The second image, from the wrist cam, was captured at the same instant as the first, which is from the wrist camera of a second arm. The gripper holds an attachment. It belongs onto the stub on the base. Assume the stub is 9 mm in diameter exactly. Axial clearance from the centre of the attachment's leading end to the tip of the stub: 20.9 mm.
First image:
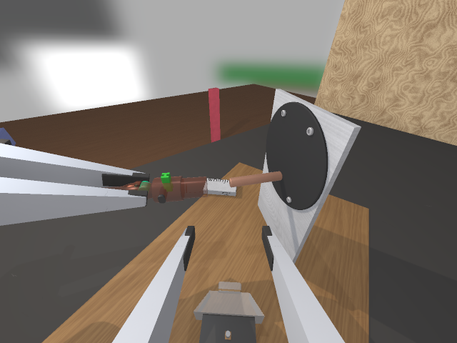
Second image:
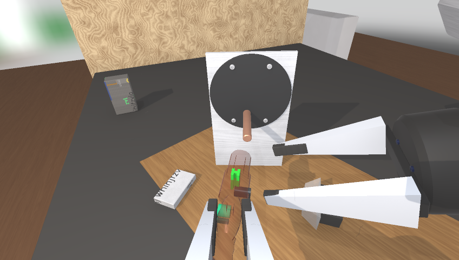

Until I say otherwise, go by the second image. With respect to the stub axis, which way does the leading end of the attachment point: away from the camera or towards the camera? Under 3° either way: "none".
none
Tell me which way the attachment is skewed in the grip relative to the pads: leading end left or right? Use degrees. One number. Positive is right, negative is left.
+10
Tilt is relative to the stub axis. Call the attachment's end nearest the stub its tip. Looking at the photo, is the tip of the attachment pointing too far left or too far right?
It's pointing too far right.
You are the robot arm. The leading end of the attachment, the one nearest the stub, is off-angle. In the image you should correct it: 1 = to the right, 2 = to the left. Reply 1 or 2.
2
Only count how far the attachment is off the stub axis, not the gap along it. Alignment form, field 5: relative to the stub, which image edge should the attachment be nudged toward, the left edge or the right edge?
Right edge
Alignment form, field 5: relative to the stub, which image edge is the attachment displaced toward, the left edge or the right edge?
Left edge
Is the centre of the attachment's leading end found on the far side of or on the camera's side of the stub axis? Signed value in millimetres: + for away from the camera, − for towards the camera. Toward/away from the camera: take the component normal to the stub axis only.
+6
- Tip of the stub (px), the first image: (229, 182)
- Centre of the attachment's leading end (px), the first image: (207, 186)
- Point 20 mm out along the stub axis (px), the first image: (208, 185)
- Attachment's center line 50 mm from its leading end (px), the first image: (153, 190)
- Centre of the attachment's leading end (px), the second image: (240, 157)
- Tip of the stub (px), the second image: (247, 138)
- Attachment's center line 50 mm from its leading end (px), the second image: (232, 201)
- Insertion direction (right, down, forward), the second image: [0.06, -0.58, 0.82]
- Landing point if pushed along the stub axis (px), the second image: (241, 143)
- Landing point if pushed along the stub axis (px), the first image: (228, 183)
